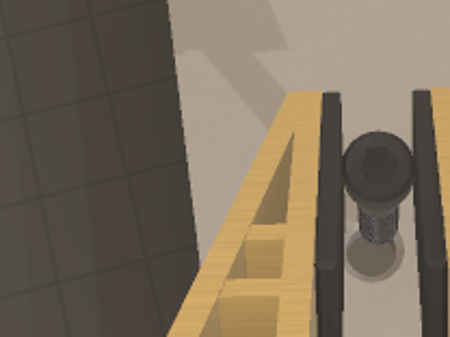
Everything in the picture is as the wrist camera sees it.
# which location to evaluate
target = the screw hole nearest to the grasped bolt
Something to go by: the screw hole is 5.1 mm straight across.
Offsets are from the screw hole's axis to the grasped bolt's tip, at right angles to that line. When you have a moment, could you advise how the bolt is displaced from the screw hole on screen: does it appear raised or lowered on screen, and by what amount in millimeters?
Raised, 1.8 mm
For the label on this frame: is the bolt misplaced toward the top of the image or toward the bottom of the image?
Top
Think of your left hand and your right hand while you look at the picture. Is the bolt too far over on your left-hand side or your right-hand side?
It's too far over on the right-hand side.
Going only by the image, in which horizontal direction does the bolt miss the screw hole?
Rightward
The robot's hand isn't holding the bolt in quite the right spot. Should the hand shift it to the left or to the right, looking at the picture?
It should shift it to the left.
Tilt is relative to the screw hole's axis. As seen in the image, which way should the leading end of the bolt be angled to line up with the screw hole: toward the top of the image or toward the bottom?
bottom
